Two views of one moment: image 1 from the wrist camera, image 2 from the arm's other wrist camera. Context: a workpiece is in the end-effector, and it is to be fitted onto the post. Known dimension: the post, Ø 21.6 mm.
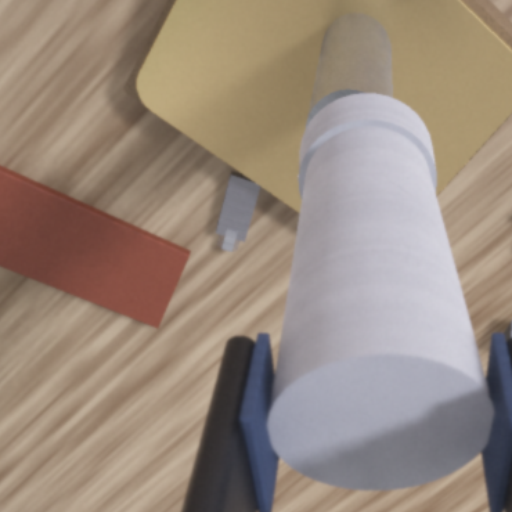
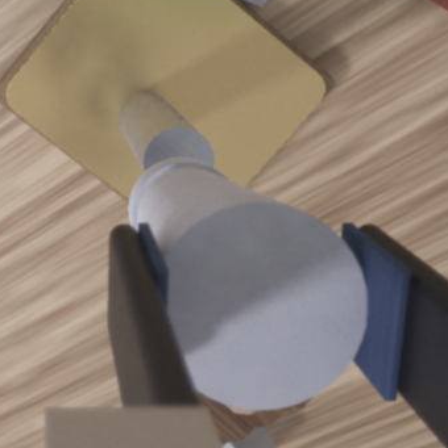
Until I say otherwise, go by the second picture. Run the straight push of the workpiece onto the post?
Not yet. Swing the workpiece's tail end 3° right and 8° down in the image, pivoting on its leading end. Move the workpiece 4.4 mm right and 5.7 mm up in the image. Then push it straight on.
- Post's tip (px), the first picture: (349, 135)
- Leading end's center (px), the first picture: (366, 157)
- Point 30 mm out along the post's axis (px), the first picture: (345, 194)
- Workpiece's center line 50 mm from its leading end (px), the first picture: (375, 326)
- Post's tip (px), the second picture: (178, 162)
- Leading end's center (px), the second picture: (181, 208)
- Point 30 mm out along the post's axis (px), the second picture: (203, 194)
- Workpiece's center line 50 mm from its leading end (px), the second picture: (226, 265)
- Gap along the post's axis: 25.1 mm
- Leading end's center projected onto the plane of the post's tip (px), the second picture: (163, 180)
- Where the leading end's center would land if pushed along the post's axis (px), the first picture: (367, 111)
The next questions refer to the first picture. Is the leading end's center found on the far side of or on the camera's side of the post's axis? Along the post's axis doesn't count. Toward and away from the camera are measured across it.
Camera's side
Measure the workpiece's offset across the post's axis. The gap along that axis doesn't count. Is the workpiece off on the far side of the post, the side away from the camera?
No
